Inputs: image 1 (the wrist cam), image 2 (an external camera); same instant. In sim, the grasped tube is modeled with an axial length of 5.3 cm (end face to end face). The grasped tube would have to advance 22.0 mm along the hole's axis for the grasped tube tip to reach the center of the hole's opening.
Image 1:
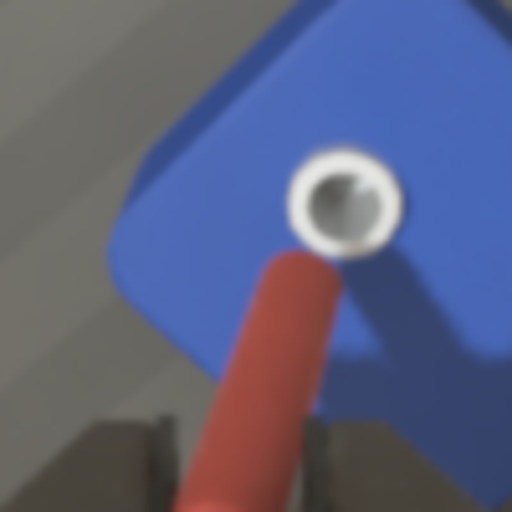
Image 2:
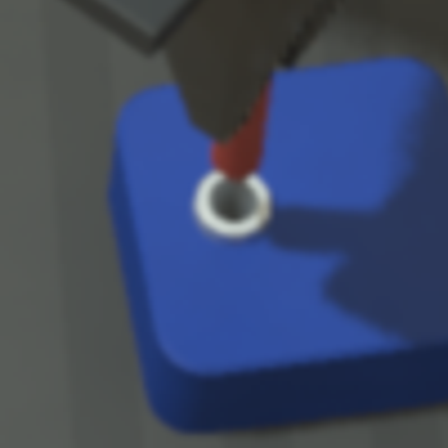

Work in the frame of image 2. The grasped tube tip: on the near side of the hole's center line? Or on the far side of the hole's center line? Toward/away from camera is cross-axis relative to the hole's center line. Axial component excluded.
near side

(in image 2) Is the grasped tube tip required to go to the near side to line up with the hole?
no

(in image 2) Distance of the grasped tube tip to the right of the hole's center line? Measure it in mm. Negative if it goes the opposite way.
-1

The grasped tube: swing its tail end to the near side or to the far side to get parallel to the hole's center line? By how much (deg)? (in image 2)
far side, 3.6 deg
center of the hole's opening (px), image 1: (344, 207)
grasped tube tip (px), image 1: (301, 288)
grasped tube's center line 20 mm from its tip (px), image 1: (275, 371)
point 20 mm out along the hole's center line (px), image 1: (340, 273)
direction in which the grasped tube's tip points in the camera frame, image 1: [0.14, -0.45, 0.88]
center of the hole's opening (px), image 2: (233, 200)
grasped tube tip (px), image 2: (236, 157)
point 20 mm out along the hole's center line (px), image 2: (244, 143)
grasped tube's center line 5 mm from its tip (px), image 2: (238, 144)
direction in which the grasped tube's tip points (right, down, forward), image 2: [0.04, 0.53, 0.85]
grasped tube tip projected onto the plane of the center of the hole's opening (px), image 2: (224, 219)
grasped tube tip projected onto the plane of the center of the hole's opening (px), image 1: (309, 214)
